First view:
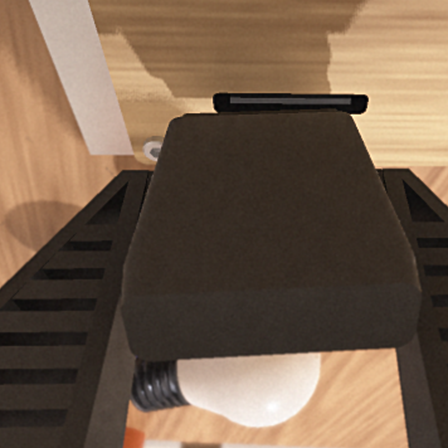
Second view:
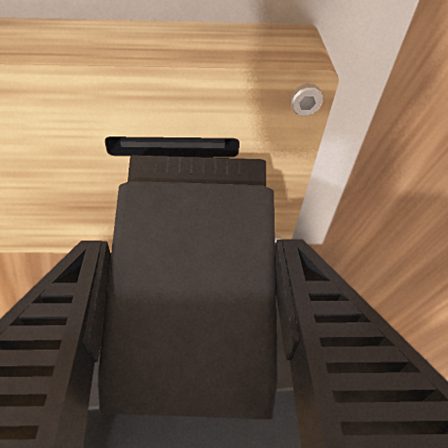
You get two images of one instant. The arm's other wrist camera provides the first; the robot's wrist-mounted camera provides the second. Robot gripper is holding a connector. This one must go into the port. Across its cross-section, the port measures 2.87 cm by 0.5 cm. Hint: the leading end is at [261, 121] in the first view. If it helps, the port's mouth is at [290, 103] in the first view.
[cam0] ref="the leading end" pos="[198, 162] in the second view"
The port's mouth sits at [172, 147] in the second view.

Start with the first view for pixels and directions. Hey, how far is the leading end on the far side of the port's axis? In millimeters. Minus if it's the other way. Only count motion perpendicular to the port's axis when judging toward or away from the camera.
-0.2
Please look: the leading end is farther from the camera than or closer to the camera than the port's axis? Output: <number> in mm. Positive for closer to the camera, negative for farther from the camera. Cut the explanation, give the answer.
+0.2
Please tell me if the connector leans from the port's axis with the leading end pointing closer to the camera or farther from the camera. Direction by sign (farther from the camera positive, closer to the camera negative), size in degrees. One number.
+20
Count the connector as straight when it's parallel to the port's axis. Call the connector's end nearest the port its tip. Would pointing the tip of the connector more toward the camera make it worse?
No
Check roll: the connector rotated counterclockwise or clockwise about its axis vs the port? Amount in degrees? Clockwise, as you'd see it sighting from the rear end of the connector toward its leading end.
counterclockwise, 1 deg
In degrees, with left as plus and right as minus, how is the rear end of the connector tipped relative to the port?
-3°
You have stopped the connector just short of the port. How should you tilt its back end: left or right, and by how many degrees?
Left, 3°
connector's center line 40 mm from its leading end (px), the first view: [270, 263]
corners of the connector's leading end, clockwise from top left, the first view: [180, 112], [339, 108], [338, 130], [183, 135]
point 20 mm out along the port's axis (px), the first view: [293, 187]
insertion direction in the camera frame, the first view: [-0.01, -0.79, 0.61]
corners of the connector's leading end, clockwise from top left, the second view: [129, 154], [266, 158], [263, 169], [132, 165]
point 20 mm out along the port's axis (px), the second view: [168, 213]
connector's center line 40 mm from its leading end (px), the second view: [189, 359]
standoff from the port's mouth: 4.9 mm
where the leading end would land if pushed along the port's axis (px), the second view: [198, 147]
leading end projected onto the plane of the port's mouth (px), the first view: [261, 103]
